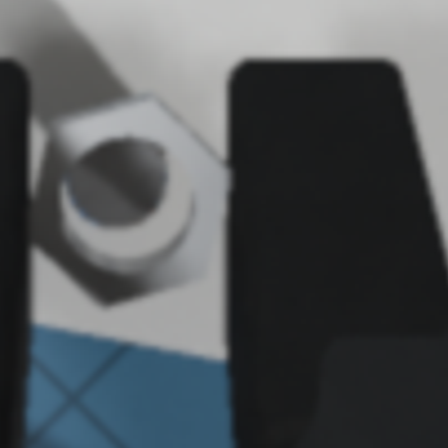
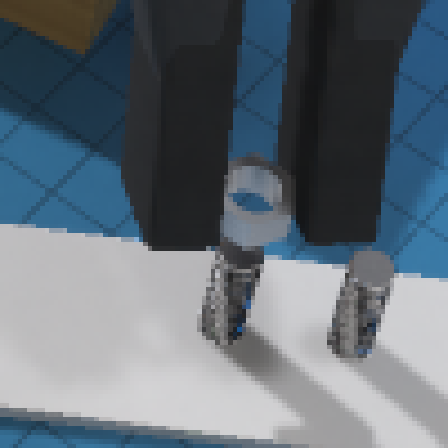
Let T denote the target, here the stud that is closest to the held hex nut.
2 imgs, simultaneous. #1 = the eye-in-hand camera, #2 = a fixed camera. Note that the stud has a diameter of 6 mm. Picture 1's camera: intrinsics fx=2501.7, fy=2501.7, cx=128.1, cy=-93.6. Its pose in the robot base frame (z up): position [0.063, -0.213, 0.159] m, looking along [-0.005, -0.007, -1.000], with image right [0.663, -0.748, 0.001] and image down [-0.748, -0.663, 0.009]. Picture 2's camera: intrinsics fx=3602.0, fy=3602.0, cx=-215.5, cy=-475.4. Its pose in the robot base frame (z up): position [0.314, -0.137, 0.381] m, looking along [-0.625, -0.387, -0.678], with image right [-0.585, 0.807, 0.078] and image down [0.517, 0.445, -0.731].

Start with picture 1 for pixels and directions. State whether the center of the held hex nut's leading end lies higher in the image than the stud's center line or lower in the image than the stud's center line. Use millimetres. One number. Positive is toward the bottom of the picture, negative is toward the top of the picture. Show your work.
Leading end at (127, 192), stud at (116, 178)
Gap along the axis ≈ 7.9 mm
Pushed straight on, it lands at (127, 174)
Its miss has a component of 3.6 px toward the top of the picture
Scale that way ≈ 17.77 px/mm
Offset = 3.6 / 17.77 = 0.2 mm
So: -0.2

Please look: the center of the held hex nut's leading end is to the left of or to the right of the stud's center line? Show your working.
Leading end at (127, 192), stud at (116, 178)
Gap along the axis ≈ 7.9 mm
Pushed straight on, it lands at (127, 174)
Its miss has a component of 10.9 px to the right
Scale that way ≈ 17.79 px/mm
Offset = 10.9 / 17.79 = 0.6 mm
So: right

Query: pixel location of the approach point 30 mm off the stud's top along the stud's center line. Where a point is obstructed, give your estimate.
(113, 257)

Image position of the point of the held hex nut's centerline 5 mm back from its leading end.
(127, 204)

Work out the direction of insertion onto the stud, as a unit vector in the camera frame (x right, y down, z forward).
[0.00, -0.01, 1.00]

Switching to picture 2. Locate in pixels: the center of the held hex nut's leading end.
(247, 214)

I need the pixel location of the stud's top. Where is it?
(241, 251)

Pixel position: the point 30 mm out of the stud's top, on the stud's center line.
(283, 99)

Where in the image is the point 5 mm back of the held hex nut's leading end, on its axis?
(254, 189)

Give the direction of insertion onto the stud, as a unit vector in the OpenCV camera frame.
[-0.08, 0.73, 0.68]

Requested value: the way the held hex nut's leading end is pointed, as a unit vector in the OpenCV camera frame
[-0.08, 0.73, 0.68]

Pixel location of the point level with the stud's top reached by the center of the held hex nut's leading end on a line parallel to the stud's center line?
(237, 252)
